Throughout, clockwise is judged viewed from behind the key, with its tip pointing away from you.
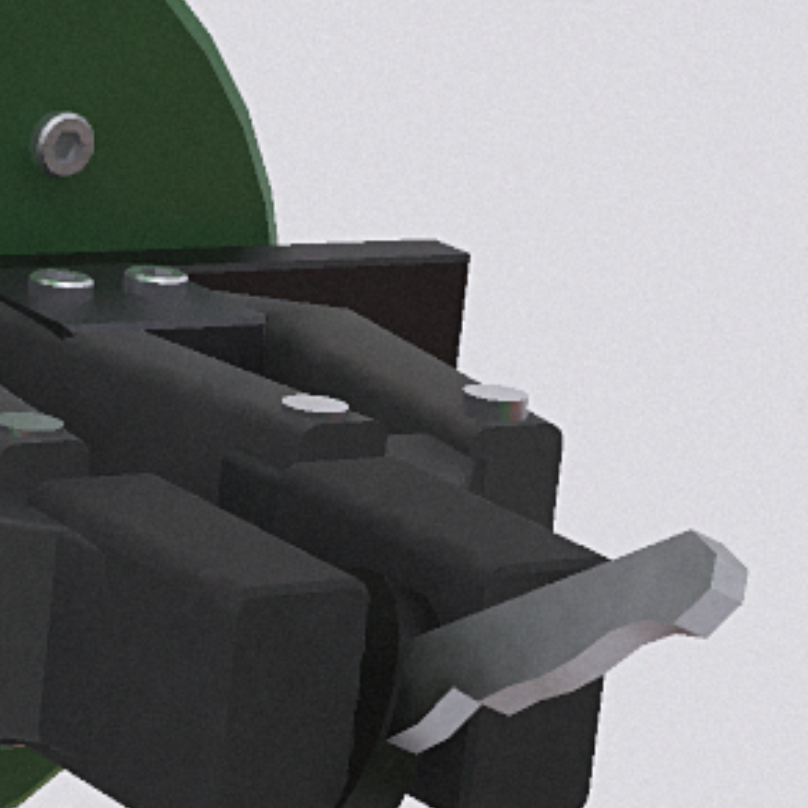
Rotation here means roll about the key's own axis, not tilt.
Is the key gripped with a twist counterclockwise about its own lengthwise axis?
yes

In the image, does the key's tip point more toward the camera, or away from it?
toward
